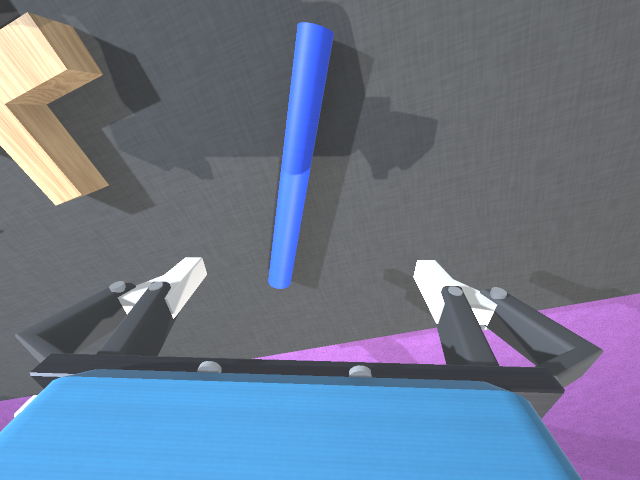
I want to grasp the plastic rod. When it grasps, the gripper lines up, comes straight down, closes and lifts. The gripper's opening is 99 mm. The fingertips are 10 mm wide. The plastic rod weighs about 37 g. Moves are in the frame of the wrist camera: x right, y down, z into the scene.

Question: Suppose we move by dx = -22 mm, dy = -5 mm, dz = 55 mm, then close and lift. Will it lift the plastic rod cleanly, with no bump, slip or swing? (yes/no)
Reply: no

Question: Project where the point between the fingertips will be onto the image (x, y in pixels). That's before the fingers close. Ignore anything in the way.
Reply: (280, 251)

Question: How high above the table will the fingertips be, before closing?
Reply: 21 mm

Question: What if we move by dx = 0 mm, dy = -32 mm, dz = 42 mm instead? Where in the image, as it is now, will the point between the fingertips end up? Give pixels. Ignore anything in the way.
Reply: (311, 210)

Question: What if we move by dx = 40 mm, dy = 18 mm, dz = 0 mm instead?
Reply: (392, 306)

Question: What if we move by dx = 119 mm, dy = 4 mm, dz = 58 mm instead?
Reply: (478, 264)

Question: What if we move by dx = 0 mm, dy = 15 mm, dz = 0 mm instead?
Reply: (308, 299)

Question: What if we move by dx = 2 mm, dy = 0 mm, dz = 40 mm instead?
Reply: (315, 260)

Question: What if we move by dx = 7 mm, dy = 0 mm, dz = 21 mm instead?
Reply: (322, 263)

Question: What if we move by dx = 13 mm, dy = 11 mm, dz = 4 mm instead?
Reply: (334, 290)

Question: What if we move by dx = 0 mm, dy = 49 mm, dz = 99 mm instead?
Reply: (313, 309)
